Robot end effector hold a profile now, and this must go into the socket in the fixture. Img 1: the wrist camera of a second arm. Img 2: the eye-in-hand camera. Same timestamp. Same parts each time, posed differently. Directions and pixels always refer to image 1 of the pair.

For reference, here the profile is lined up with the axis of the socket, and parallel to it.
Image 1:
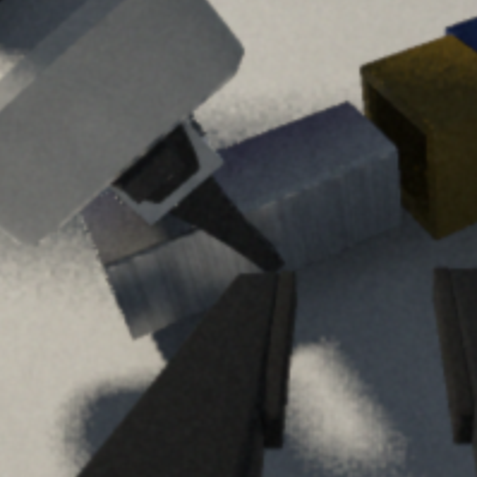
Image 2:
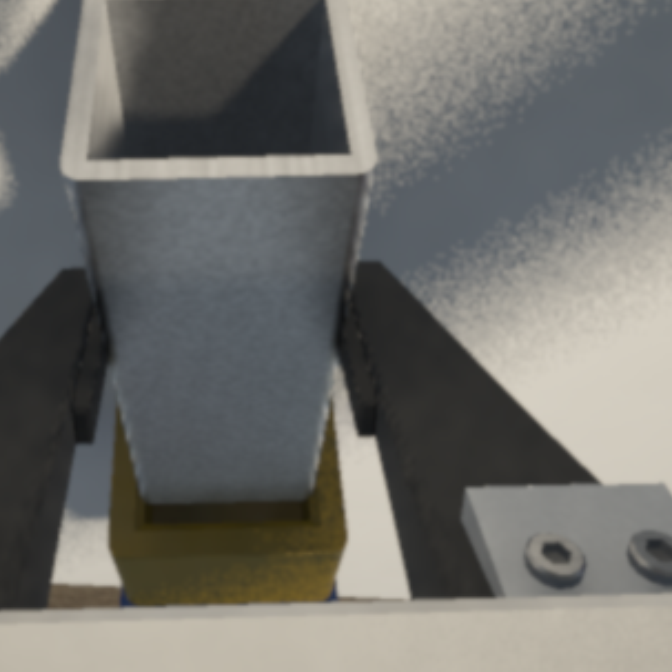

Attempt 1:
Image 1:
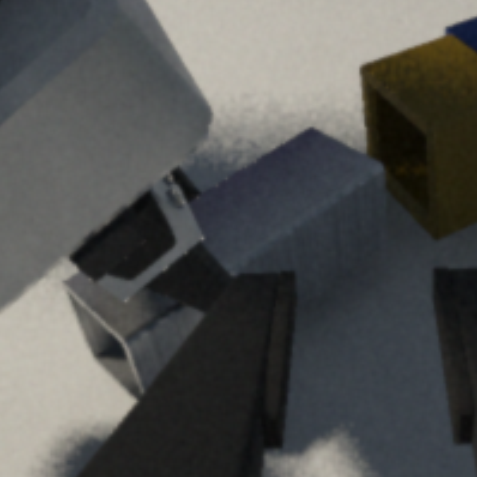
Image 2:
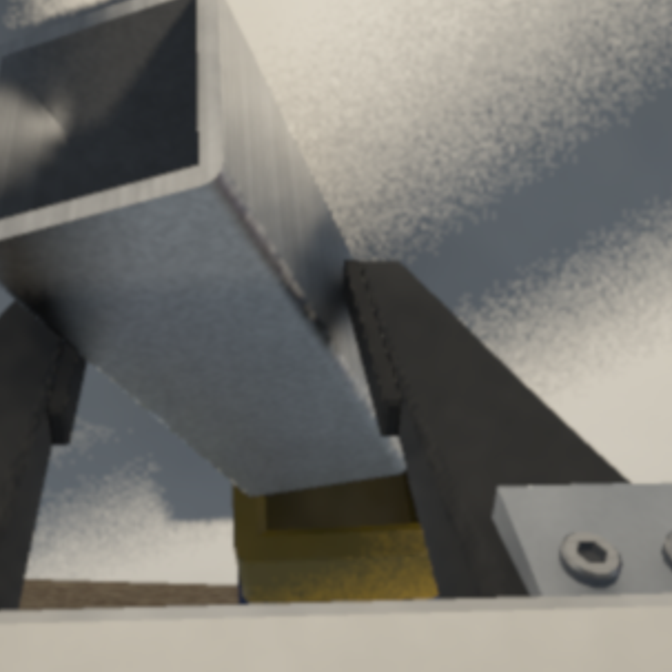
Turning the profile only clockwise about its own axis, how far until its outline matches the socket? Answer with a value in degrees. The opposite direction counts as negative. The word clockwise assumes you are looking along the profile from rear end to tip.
0
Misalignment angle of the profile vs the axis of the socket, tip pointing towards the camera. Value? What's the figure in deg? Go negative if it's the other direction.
-14
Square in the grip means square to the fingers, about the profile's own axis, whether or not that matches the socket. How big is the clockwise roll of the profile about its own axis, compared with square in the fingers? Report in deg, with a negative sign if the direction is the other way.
0
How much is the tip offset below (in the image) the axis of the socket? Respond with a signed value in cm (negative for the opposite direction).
0.34
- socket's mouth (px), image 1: (398, 152)
